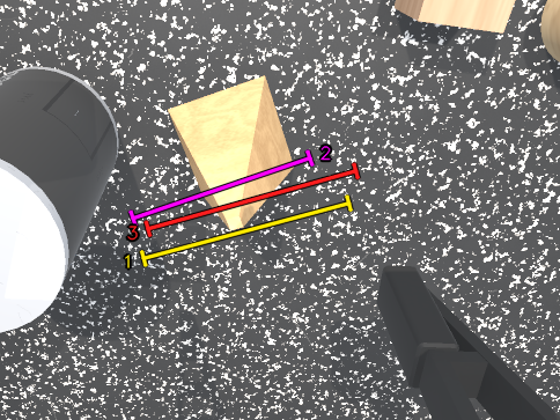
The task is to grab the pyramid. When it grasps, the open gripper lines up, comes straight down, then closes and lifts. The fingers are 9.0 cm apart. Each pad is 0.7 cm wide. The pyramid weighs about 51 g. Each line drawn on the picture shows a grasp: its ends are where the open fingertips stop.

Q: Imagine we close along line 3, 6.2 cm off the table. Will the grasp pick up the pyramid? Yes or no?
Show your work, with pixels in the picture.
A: Open fingertips: (148, 228) and (355, 171)
Way in: clear.
The fingers overlap it by 2.7 cm from their tips.
Width at the pads: 1.8 cm
Once gripped, the pads press on it about 15° from head-on.
Weight: about 51 g
Center of mass: (232, 157), 0.6 cm horizontally from the middle of where it's gripped
The pads can hold that.
Answer: Yes
